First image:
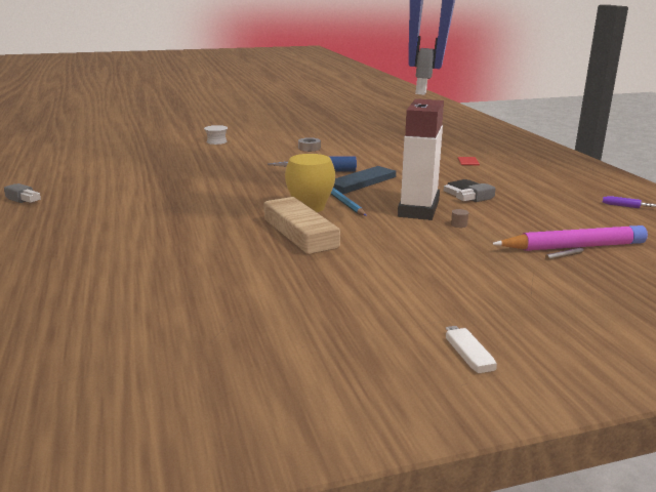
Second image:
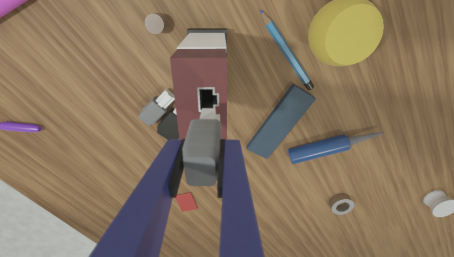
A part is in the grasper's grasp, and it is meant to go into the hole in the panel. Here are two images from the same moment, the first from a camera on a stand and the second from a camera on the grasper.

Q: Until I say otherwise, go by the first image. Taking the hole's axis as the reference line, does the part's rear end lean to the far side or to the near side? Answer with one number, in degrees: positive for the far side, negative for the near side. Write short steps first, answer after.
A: If it were straight, the part would be seen about 80° from end-on
It's seen about 82° from end-on
Its rear end leans 82 - 80 = 2° to the far side, so its tip points to the near side
Final answer: 2
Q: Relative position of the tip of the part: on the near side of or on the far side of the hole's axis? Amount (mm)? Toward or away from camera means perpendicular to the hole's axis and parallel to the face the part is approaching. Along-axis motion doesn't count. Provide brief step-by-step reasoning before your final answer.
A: The first image: tip at (421, 93), hole at (422, 105)
The second image: tip at (209, 118), hole at (206, 99)
Let g be the gap along the axis, d the offset away from the first image's camera, and s the offset to the right in the first image
s ≈ -0.9 mm
In the first image it looks 10.7 mm out along the axis: 0.98 g + 0.2 d = 10.7
In the second image it looks 9.1 mm out along the axis: 0.38 g + 0.89 d + 0.26 s = 9.1
Solving: g = 9.6 mm, d = 6.4 mm
Final answer: far side, 6.4 mm
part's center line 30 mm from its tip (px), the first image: (425, 60)
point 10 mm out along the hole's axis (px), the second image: (205, 107)
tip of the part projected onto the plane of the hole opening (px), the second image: (209, 110)
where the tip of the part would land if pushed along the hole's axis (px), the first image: (421, 104)
